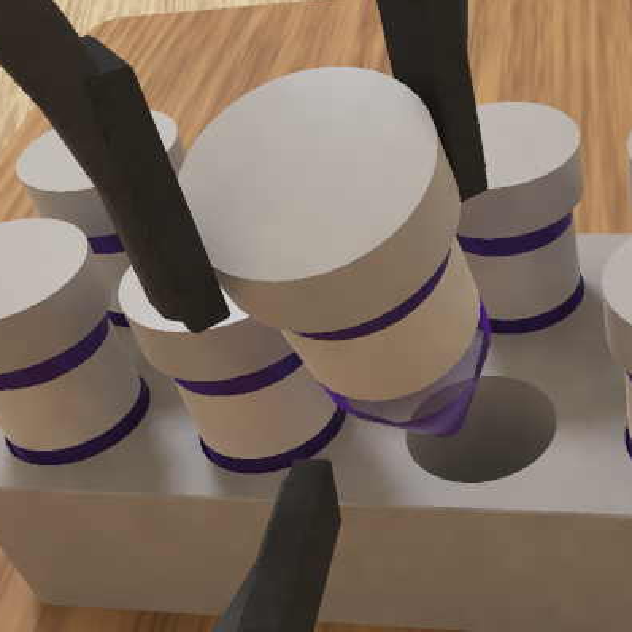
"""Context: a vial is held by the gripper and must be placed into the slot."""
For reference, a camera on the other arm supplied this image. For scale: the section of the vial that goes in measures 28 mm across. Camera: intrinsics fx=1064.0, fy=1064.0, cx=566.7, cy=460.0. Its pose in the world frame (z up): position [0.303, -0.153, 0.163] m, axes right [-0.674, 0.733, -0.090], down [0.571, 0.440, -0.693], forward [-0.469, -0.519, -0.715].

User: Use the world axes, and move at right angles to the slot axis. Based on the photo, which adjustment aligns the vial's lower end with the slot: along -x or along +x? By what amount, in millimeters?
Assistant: 11.9 mm -x
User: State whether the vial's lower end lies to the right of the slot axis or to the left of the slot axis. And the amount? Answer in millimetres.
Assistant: 6.2 mm left
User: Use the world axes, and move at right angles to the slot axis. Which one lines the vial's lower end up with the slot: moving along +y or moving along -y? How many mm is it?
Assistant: 6.3 mm -y
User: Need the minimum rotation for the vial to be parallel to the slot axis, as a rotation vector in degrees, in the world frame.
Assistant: [9, -16, 0]
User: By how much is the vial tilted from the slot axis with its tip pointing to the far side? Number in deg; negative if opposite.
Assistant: 16
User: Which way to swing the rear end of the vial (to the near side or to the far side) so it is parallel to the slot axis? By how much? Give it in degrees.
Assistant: 16 deg to the far side
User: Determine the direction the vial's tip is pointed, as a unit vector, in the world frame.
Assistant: [-0.27, -0.15, -0.95]
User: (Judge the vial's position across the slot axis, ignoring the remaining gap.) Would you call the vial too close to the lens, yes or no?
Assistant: Yes
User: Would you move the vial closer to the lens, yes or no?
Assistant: No
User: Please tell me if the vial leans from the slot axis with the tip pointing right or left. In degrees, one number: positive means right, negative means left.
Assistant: 8
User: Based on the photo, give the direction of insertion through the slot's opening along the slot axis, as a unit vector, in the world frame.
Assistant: [0.00, 0.00, -1.00]
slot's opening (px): (481, 426)
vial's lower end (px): (445, 420)
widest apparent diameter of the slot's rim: 152 px
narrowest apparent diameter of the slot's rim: 104 px
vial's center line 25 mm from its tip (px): (403, 344)
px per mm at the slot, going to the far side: 3.5
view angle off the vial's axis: 33 deg
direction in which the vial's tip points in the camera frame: [0.16, 0.44, 0.88]
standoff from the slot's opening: 14.7 mm
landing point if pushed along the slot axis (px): (459, 476)
